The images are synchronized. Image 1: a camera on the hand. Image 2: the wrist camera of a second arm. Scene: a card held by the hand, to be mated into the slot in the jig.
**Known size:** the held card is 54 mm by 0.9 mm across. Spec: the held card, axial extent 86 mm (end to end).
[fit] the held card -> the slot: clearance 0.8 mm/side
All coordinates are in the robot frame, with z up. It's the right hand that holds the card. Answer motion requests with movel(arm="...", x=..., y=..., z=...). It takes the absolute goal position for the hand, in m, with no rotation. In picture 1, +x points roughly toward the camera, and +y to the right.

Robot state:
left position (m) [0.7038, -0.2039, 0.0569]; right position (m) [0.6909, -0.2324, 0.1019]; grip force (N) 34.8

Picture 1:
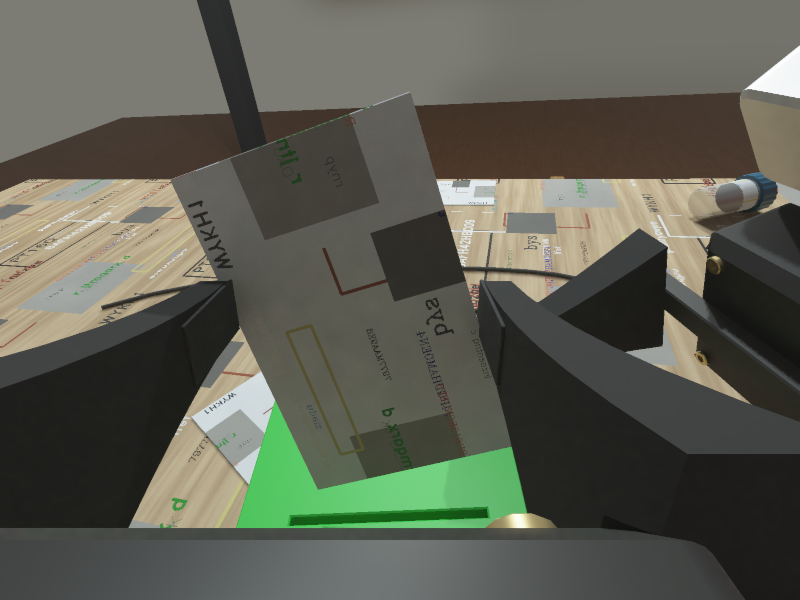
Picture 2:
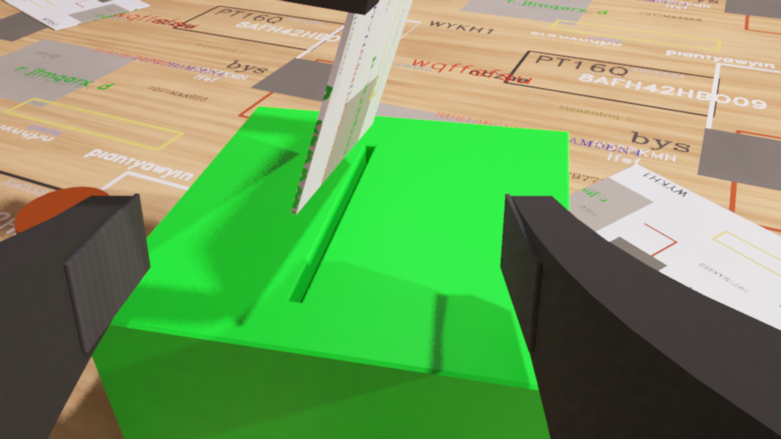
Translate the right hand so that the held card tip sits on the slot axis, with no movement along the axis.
movel(arm="right", x=0.6941, y=-0.2410, z=0.1019)
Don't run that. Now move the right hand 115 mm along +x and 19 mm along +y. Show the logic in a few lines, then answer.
Now at [0.6909, -0.2324, 0.1019]
Move by [0.1150, 0.0190, 0.0000]
x: 0.6909 + 0.1150 = 0.8059
y: -0.2324 + 0.0190 = -0.2134
z: 0.1019 + 0.0000 = 0.1019
Answer: movel(arm="right", x=0.8059, y=-0.2134, z=0.1019)
